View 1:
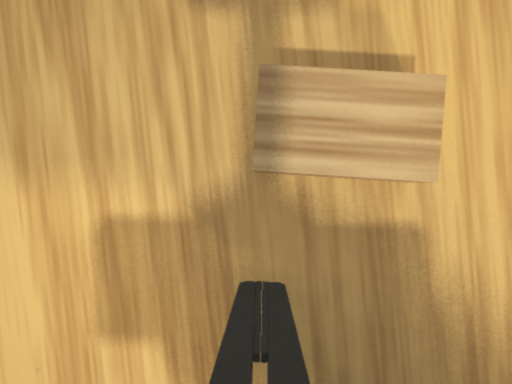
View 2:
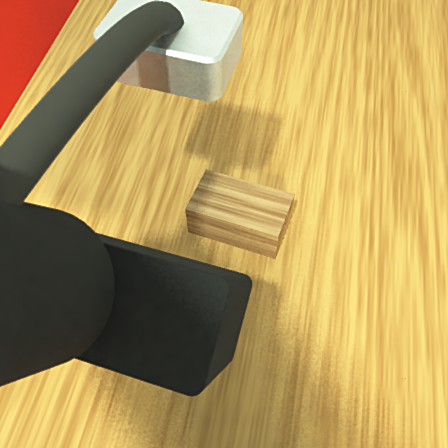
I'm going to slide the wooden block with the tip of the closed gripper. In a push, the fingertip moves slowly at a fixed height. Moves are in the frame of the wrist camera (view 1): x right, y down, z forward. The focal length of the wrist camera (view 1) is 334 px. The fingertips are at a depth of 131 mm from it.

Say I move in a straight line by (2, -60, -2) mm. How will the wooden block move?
It slides, and turns clockwise by about 20° (seen from above).
